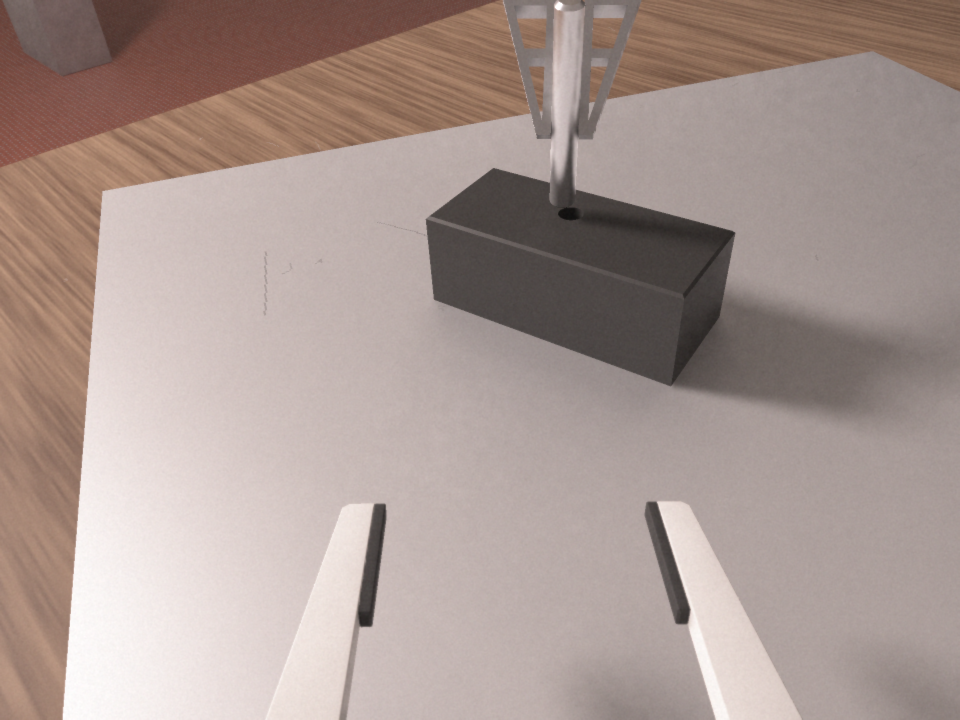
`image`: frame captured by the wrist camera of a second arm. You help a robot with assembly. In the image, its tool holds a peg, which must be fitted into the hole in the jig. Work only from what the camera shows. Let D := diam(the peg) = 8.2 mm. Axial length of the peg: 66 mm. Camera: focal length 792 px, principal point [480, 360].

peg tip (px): [562, 202]
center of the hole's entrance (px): [570, 213]
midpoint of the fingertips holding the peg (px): [564, 137]
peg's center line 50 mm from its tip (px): [567, 56]
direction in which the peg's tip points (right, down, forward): [0.05, 0.66, 0.75]
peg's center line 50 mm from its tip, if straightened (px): [566, 45]
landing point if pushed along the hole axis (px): [561, 213]
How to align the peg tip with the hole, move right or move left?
right
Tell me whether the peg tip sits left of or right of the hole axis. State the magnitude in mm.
left, 2.9 mm
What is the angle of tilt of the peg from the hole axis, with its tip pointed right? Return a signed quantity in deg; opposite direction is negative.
-1
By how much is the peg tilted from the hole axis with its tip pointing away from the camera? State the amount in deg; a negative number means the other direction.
8
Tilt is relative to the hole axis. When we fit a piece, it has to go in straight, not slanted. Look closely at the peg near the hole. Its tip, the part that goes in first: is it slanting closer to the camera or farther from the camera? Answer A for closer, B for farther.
B
